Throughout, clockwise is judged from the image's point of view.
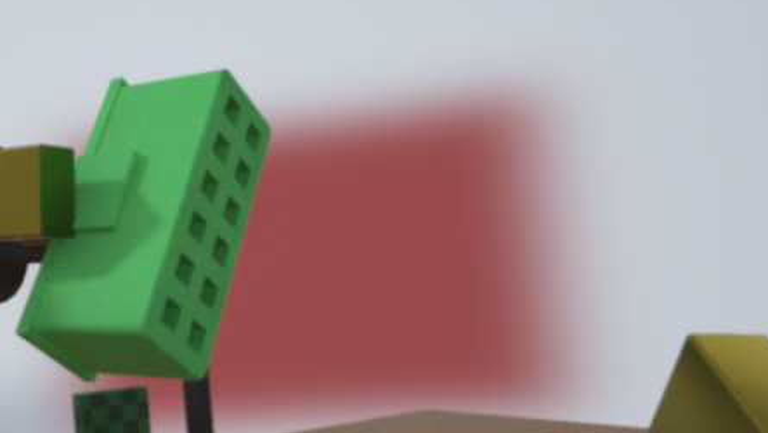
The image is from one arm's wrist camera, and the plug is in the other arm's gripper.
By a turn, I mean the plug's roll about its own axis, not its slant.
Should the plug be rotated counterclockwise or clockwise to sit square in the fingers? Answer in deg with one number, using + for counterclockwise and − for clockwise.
30

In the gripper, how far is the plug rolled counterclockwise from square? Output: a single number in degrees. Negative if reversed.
-30
